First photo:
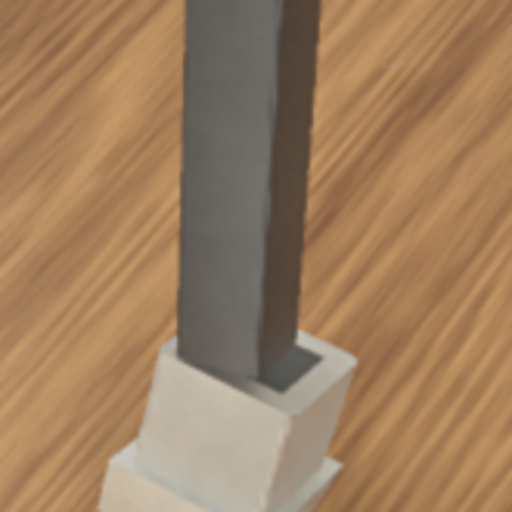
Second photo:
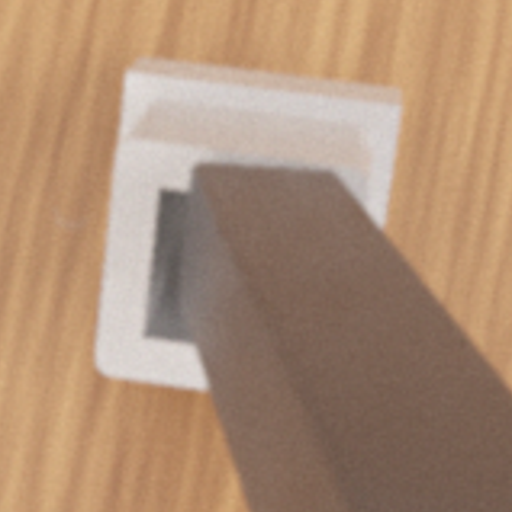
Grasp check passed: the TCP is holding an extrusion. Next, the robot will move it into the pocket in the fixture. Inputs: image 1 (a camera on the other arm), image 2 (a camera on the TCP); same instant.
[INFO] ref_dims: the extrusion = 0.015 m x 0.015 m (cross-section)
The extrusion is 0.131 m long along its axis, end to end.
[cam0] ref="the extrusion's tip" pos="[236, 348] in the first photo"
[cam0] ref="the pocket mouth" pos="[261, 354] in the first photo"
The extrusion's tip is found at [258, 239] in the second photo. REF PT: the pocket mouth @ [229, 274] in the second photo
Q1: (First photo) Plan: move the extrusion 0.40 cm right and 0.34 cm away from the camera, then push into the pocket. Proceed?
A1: No. Swing the extrusion's tail end 11° right, pivoting on its tip. Then make that move, and guide it straight in.
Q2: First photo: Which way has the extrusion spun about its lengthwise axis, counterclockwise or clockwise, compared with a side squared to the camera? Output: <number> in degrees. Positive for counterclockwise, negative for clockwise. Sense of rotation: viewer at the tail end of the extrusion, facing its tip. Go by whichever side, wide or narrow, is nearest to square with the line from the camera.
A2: -26
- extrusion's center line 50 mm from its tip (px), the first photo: [252, 37]
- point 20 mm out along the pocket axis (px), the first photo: [292, 247]
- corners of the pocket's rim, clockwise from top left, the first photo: [194, 351], [241, 317], [325, 357], [282, 394]
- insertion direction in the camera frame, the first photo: [-0.22, 0.78, 0.59]
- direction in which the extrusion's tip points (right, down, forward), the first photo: [-0.03, 0.83, 0.55]
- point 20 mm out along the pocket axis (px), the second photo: [210, 333]
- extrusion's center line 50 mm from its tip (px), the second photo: [344, 399]
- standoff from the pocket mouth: 0.18 cm
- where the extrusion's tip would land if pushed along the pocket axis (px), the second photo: [260, 234]
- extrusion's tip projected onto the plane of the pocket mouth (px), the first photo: [234, 358]
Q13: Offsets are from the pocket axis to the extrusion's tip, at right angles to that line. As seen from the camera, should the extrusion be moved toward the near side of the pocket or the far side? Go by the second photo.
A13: far
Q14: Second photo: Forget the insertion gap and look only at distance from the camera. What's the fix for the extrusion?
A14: Move it away from the camera.
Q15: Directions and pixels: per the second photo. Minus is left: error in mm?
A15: 1.8 mm
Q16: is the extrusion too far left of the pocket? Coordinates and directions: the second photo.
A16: no
